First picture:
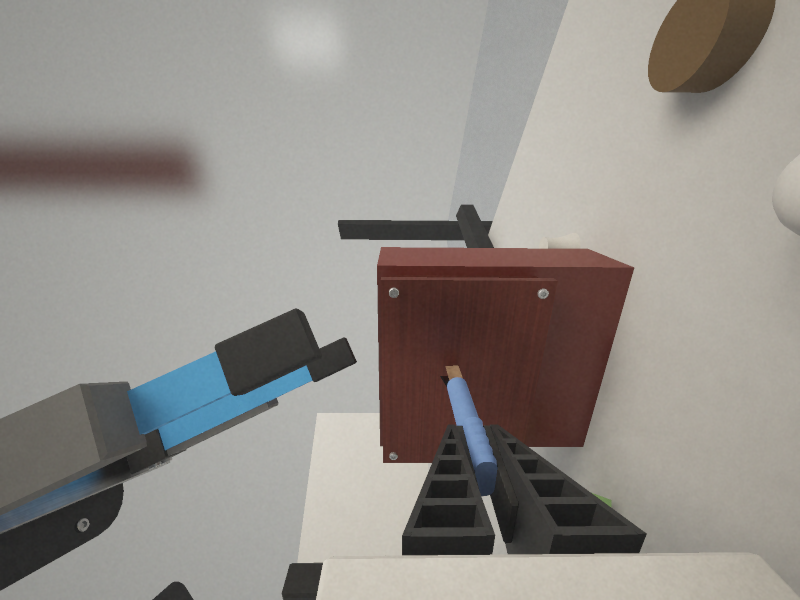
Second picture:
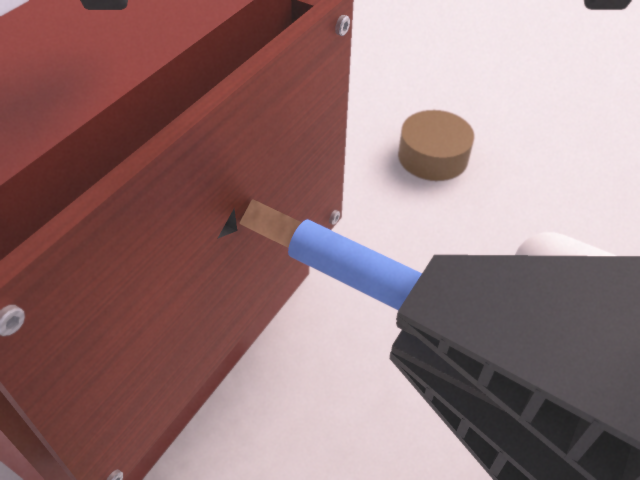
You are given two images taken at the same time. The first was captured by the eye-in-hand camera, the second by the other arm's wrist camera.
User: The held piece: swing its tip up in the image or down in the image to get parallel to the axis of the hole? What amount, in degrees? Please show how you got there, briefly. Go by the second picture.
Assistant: Tip at (248, 213)
30 mm back along its center line: (369, 271)
If it were straight, that would be at (367, 272)
The difference has a component of 1.3 px up in the image
At about 4.94 px/mm, that's 1.3 / 4.94 = 0.3 mm
Its rear end leans asin(0.3 / 30) = 1° that way, so its tip points down in the image
=> up, 1°
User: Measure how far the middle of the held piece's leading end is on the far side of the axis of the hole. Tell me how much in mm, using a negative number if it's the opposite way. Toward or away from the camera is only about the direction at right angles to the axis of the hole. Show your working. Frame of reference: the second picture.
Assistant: The second picture: tip at (248, 213), hole at (229, 225)
The first picture: tip at (451, 368), hole at (447, 379)
Let g be the gap along the axis, d the offset away from the second picture's camera, and s the offset downward in the second picture
s ≈ -4.2 mm
In the second picture it looks 2.3 mm out along the axis: 0.89 g + 0.46 d + 0.01 s = 2.3
In the first picture it looks 3.1 mm across the axis (right is positive): 0.94 d + 0.33 s = 3.1
Solving: g = 0.2 mm, d = 4.8 mm
=> +4.8
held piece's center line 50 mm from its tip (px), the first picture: (478, 455)
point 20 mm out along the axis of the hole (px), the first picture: (454, 408)
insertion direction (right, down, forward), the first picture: [-0.01, -0.37, 0.93]
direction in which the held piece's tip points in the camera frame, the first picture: [-0.02, -0.35, 0.94]
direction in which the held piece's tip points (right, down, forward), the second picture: [-0.85, -0.41, 0.33]
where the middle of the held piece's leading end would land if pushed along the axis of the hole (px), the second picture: (247, 212)
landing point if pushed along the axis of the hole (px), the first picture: (451, 368)
